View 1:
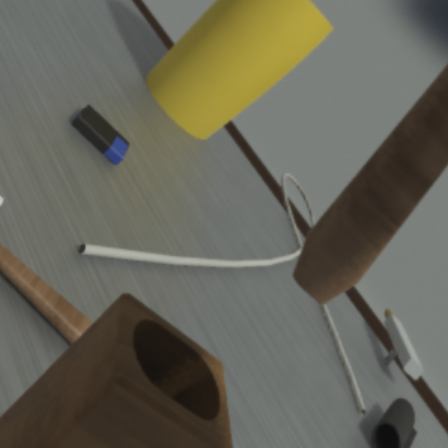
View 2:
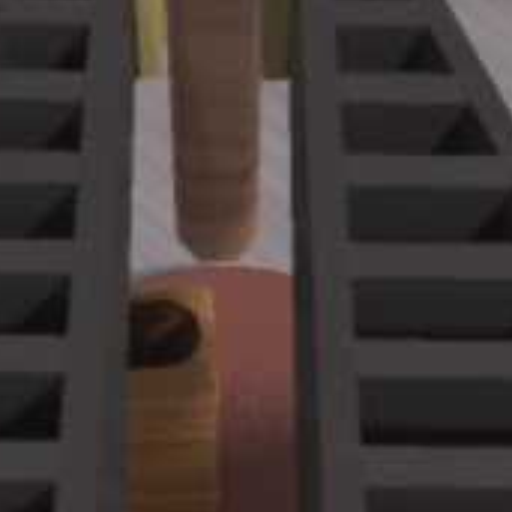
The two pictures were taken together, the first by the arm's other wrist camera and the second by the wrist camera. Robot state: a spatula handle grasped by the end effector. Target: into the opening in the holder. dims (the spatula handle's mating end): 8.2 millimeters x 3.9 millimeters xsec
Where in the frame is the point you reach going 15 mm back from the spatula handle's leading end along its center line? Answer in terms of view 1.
[396, 177]

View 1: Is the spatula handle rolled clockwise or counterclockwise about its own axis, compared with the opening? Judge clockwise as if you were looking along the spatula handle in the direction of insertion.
Clockwise

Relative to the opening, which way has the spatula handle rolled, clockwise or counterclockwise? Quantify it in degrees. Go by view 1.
4.5 deg clockwise

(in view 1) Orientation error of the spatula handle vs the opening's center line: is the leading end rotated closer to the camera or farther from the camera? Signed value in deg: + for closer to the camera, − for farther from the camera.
3.8

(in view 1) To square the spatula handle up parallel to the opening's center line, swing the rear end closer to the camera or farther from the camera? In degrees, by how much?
3.8 deg closer

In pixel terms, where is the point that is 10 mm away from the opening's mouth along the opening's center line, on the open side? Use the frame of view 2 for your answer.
[142, 293]

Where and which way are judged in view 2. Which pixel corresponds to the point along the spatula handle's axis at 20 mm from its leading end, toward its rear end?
[215, 137]

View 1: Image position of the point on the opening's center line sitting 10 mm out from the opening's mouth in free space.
[258, 281]

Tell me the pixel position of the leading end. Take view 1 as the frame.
[307, 289]

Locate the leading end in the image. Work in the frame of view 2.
[217, 251]

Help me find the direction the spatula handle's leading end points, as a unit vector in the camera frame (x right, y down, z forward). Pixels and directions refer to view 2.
[0.03, 0.68, 0.74]

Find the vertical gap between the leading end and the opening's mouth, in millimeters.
11.2

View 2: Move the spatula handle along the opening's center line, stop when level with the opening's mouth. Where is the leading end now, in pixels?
[216, 299]

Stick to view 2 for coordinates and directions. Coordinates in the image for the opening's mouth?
[144, 334]

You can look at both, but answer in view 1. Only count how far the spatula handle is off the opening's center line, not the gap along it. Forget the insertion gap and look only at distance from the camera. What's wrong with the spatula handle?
Too far from the camera.

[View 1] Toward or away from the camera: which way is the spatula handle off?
Away from the camera

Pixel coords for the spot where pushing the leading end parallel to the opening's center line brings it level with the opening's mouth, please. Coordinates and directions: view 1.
[229, 377]

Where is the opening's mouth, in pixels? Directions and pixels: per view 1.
[177, 367]
